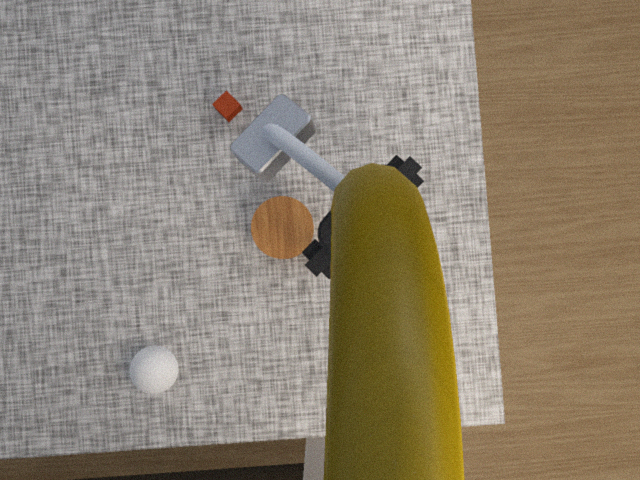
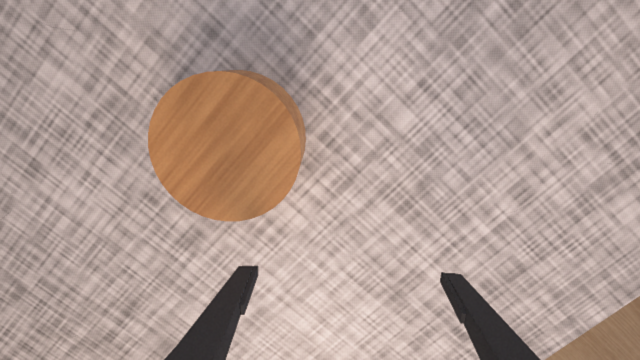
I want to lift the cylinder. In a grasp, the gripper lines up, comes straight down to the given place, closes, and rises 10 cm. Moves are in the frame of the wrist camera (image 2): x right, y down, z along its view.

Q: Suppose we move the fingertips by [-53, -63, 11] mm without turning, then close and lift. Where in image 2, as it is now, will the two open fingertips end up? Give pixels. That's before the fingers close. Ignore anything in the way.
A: [150, 131] and [318, 136]

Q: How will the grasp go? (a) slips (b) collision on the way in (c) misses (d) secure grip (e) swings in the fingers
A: d

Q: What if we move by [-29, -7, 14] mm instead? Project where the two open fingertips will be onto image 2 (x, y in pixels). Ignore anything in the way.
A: [204, 248] and [369, 253]

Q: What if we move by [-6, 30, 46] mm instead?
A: [262, 302] and [403, 308]
